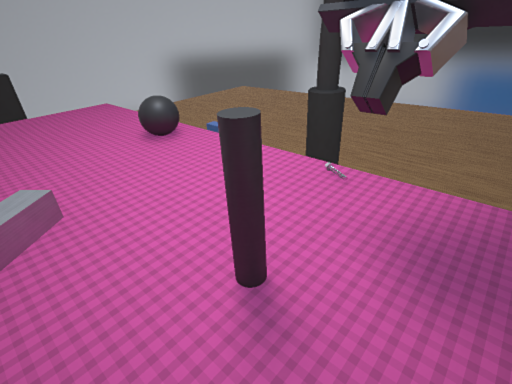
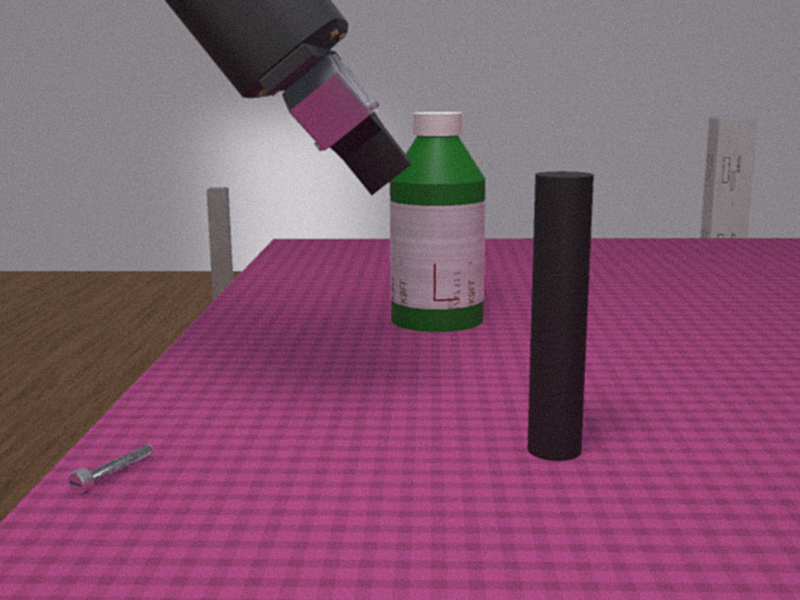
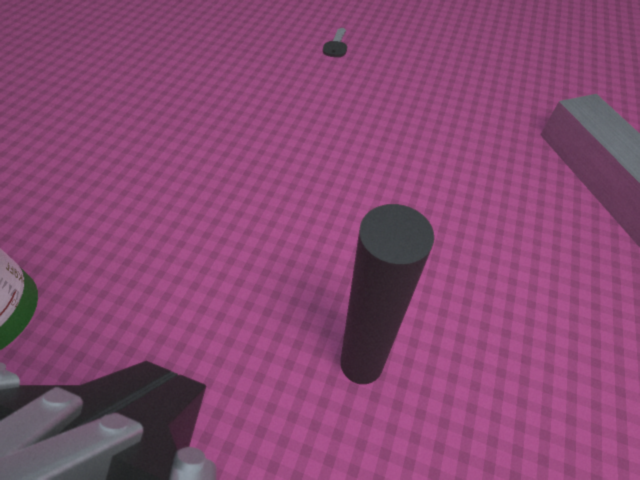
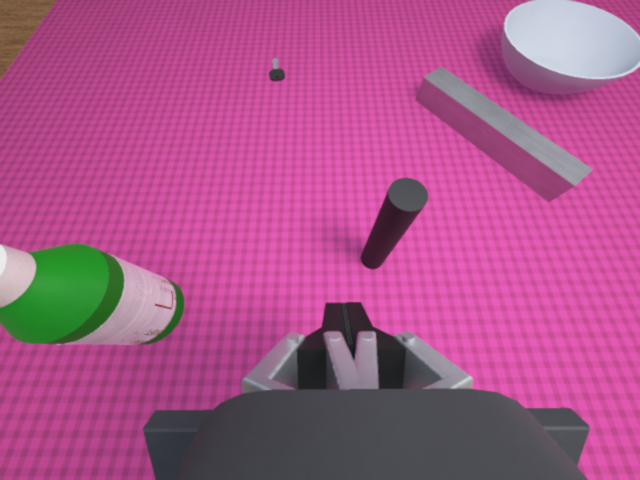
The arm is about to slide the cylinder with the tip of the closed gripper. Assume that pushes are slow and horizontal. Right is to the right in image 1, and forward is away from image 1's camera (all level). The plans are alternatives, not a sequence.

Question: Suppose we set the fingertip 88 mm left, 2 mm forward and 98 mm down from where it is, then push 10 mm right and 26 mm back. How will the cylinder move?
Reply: It slides along, and stays upright.

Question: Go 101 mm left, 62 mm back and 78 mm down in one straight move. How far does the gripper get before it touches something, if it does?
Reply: About 75 mm

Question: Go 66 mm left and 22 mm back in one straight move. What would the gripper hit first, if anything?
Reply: The cylinder
